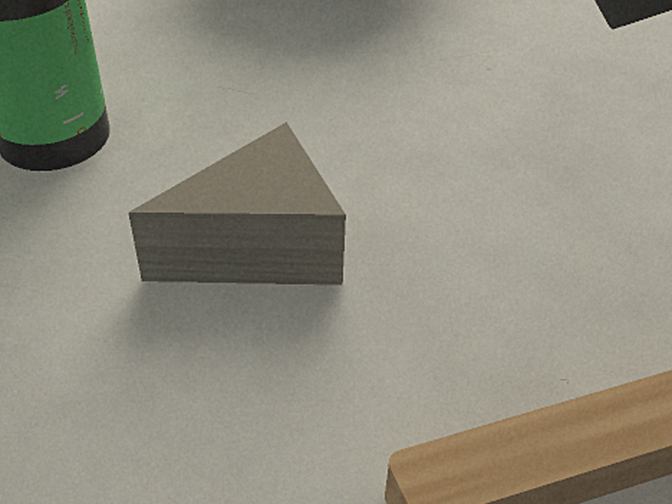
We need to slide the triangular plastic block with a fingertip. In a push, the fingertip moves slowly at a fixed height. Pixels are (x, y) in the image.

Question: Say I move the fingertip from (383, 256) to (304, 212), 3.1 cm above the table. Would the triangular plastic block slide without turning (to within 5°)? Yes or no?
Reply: No
